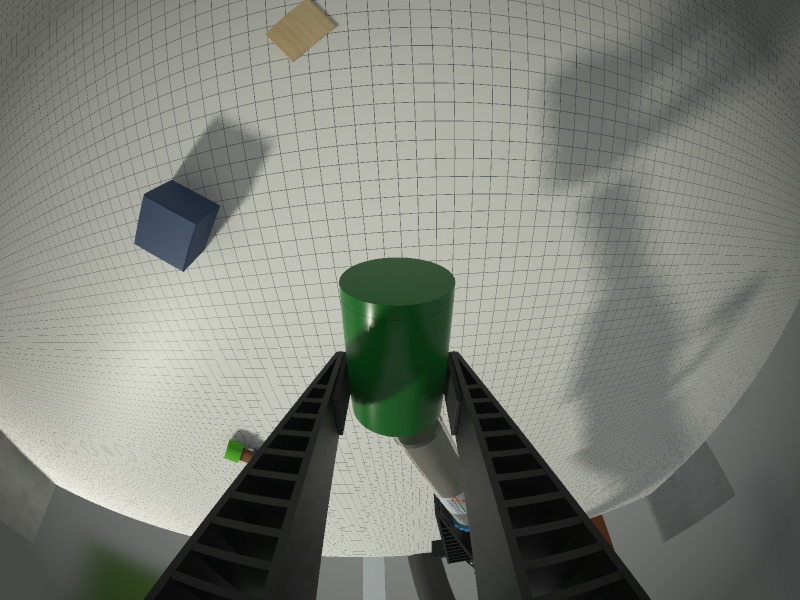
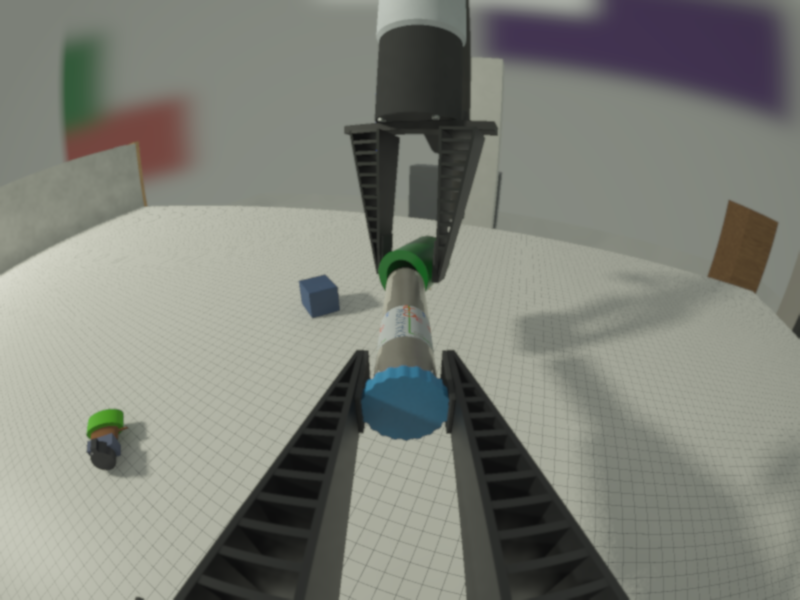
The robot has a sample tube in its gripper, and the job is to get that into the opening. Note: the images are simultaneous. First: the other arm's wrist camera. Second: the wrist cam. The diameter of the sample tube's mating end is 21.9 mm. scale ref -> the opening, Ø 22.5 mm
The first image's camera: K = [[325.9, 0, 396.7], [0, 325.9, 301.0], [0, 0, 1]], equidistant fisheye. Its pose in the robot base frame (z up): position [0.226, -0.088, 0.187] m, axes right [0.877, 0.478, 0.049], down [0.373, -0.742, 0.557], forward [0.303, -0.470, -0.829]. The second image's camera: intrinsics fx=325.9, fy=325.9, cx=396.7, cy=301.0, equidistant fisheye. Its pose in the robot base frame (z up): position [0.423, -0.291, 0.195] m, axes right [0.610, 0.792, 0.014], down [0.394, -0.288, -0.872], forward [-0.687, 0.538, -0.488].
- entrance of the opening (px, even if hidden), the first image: [397, 402]
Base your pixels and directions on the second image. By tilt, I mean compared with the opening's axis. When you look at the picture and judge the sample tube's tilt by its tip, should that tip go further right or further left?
The tip should go further right.
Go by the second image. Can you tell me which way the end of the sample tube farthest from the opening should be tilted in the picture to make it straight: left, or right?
Left
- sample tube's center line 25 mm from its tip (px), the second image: [405, 303]
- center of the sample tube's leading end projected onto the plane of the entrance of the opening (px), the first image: [417, 402]
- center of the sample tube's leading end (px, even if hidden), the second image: [405, 285]
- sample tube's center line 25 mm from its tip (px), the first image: [434, 455]
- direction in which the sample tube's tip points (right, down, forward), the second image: [0.02, -0.40, 0.91]
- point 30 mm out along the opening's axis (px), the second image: [381, 292]
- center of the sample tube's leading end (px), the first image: [416, 425]
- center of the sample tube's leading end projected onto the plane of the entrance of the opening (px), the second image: [414, 278]
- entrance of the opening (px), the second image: [402, 276]
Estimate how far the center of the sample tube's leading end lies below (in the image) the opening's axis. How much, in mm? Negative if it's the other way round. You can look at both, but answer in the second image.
0
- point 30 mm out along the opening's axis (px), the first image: [397, 448]
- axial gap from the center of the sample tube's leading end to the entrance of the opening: 14 mm
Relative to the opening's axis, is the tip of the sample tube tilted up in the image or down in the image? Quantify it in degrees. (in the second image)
1° up
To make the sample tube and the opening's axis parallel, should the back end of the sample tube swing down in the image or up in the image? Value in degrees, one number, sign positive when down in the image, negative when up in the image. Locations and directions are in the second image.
-1
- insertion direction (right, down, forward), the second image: [0.40, -0.35, 0.84]
